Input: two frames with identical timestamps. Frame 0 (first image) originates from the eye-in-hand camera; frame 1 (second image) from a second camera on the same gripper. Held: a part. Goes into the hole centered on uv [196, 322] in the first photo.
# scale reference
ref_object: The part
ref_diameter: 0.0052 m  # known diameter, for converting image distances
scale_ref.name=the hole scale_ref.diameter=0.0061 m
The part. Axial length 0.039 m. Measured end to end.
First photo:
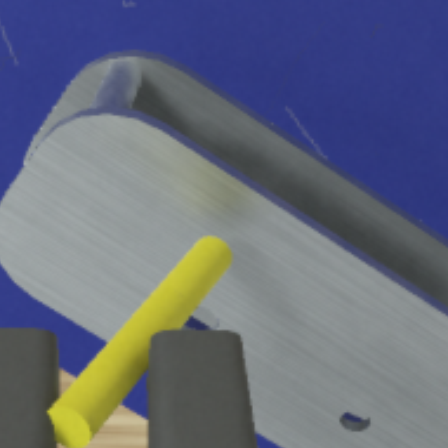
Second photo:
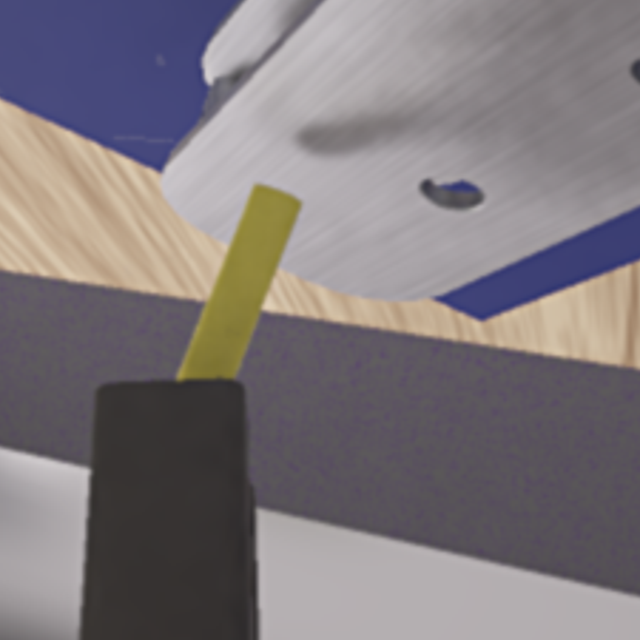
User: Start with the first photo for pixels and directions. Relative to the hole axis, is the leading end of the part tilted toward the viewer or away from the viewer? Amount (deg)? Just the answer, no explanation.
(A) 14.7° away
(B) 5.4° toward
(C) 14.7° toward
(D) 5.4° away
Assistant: D

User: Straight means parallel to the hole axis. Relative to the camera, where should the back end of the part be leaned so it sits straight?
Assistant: Away from the camera

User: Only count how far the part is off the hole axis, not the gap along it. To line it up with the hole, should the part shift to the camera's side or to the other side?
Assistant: the other side

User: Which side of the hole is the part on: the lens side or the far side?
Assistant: the lens side

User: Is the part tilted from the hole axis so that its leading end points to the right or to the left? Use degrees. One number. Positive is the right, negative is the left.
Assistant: 14.8

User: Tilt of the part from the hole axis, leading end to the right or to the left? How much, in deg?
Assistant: Right, 14.8°
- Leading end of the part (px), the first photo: (213, 254)
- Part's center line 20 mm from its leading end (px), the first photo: (148, 332)
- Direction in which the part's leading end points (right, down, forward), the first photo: [0.47, -0.48, 0.74]
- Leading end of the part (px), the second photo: (278, 194)
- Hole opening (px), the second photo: (452, 194)
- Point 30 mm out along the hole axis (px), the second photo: (369, 489)
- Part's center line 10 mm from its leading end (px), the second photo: (240, 291)
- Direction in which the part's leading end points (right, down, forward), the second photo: [0.36, -0.93, -0.01]
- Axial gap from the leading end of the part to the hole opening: 4 mm
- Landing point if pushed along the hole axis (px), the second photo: (291, 153)
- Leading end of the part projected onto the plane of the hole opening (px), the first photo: (218, 234)

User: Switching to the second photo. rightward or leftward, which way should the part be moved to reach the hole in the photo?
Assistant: rightward

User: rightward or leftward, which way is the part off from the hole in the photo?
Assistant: leftward
